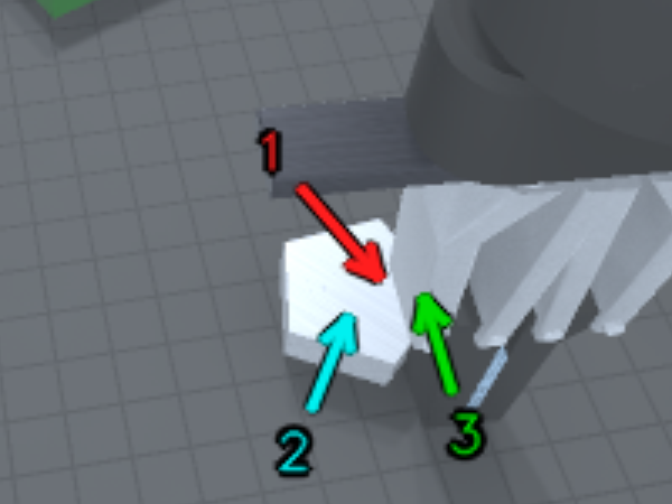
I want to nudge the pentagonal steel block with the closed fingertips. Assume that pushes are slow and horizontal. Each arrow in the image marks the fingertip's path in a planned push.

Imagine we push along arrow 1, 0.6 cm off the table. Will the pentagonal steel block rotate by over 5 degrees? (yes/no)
yes
